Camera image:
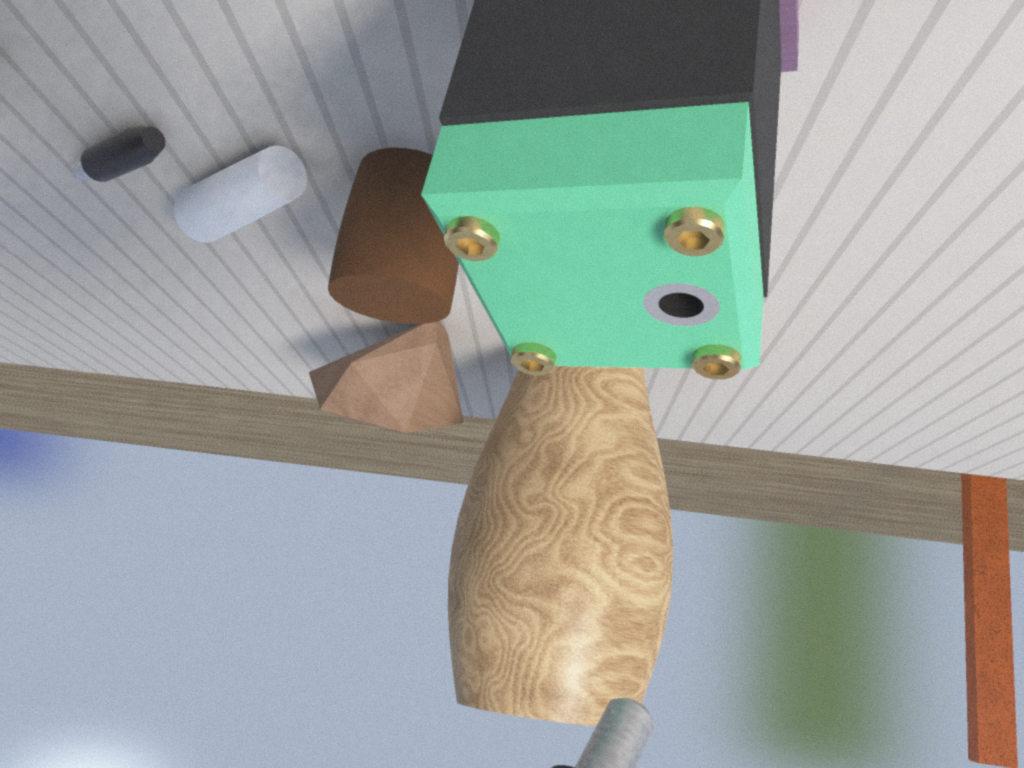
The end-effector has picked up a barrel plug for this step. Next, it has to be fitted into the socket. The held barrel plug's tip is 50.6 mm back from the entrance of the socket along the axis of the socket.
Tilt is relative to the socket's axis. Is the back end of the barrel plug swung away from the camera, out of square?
No

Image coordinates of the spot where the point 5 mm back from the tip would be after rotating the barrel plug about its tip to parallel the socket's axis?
(628, 759)

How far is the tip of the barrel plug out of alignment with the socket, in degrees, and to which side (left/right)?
18 degrees, right

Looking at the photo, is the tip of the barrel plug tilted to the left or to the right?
To the right.

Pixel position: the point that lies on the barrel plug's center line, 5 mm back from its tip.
(615, 748)

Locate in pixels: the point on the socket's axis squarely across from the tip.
(635, 705)

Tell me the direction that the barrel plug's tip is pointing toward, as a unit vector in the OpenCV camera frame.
[0.49, -0.55, 0.67]

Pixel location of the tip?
(634, 710)

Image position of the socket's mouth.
(681, 305)

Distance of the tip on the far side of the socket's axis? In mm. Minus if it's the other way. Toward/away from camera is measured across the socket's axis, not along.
3

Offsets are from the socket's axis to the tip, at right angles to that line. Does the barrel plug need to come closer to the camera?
Yes.

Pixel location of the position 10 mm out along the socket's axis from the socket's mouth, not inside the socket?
(673, 370)

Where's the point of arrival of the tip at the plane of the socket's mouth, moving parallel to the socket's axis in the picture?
(679, 319)
